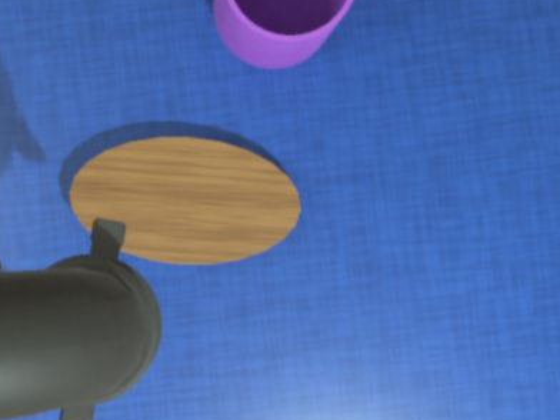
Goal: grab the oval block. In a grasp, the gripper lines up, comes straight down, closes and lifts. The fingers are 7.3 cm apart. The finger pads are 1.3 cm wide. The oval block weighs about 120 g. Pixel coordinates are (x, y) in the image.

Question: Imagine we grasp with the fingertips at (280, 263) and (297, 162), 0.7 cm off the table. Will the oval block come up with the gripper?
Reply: No
